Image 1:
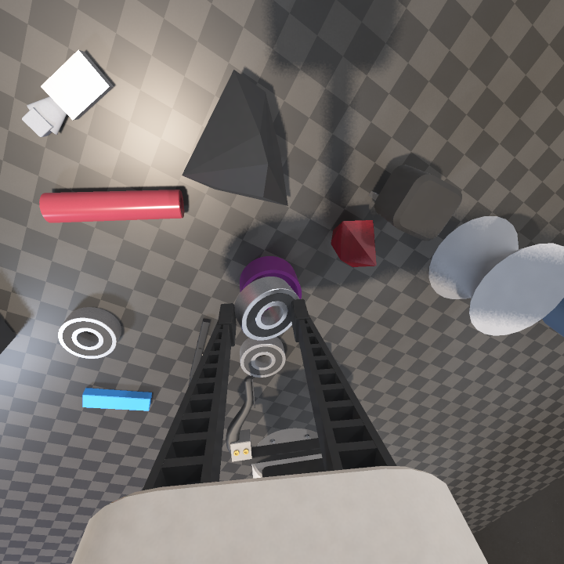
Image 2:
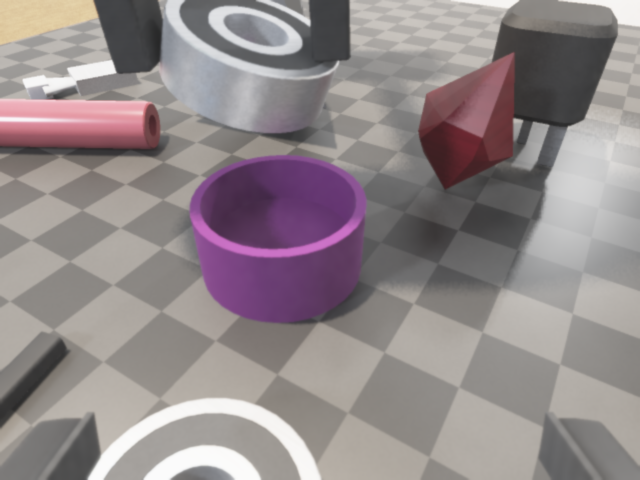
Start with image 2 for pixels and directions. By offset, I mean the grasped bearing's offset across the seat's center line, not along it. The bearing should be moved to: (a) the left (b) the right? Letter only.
b
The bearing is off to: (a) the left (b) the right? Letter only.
a
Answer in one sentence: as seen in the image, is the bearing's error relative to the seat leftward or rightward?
Its error is leftward.
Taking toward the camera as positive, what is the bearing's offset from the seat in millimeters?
-14.7 mm
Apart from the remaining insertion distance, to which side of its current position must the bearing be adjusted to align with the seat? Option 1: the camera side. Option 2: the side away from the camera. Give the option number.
1
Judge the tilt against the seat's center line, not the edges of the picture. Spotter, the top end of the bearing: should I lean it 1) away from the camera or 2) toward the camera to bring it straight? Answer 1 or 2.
1
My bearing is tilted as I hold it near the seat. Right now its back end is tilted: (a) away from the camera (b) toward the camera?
b
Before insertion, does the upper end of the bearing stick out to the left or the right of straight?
right
